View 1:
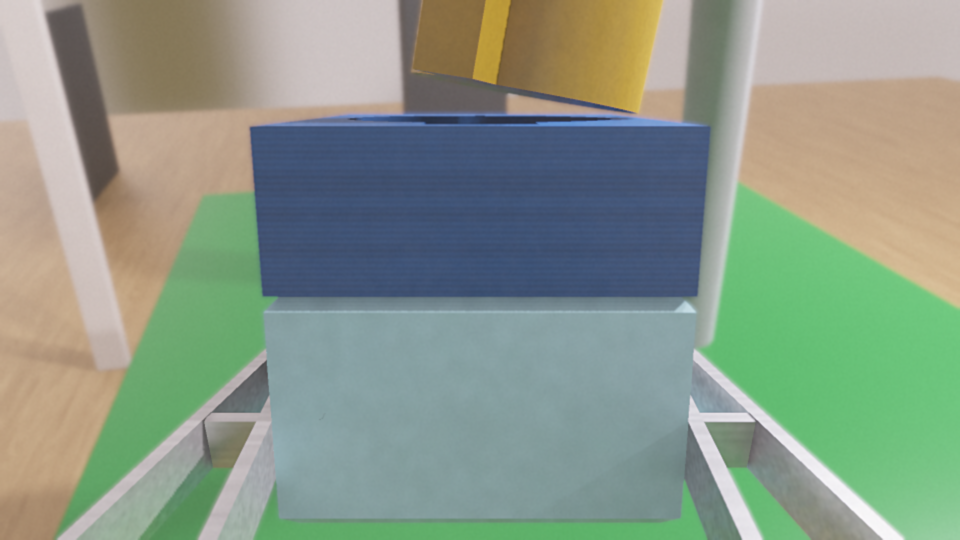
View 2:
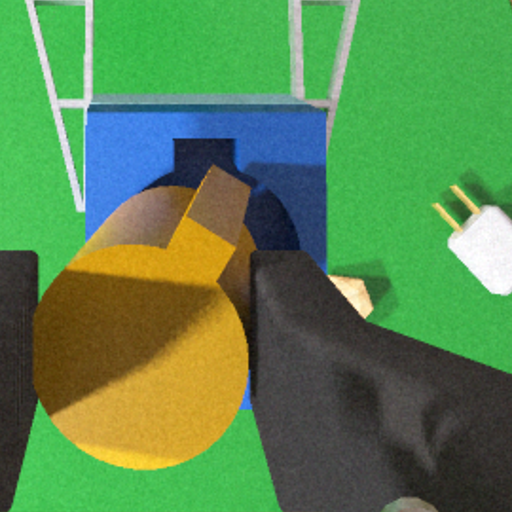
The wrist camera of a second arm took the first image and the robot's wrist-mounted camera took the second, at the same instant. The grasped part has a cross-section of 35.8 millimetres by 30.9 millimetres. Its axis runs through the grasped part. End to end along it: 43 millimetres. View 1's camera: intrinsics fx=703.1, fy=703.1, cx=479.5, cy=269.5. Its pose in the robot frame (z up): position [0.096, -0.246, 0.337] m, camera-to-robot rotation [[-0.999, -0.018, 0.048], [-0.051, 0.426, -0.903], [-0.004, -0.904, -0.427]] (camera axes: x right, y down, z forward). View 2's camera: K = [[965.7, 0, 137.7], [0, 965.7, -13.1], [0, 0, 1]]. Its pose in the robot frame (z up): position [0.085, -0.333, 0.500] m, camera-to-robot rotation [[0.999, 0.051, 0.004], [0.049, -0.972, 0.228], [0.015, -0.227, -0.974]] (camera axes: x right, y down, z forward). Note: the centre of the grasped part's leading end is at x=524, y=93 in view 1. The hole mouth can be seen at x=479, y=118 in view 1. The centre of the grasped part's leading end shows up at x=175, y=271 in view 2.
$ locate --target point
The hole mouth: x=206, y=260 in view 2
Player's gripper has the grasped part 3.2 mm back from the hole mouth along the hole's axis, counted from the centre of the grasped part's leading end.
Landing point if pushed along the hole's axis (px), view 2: x=174, y=266
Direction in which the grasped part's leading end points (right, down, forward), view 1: [-0.17, 0.96, 0.22]
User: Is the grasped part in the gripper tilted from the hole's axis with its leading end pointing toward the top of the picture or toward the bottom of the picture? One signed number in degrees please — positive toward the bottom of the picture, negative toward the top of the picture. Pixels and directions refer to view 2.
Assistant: -1
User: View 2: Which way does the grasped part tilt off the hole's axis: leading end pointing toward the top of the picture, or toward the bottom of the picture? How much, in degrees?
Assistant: Up, 1°
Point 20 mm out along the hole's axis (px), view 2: x=216, y=291
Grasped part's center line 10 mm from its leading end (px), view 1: x=538, y=16
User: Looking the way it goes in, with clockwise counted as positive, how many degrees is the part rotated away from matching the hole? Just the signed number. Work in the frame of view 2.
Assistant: +31
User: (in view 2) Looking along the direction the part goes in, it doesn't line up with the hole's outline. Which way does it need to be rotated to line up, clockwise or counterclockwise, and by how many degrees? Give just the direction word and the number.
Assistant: counterclockwise 31
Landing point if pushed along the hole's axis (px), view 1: x=523, y=118
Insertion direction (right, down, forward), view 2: [-0.01, 0.03, 1.00]
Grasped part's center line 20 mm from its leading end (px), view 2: x=159, y=305
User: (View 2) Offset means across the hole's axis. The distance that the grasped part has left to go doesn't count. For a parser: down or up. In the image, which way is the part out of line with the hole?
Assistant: down
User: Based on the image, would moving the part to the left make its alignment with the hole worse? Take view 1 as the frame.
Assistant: No
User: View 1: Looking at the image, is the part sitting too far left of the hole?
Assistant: No
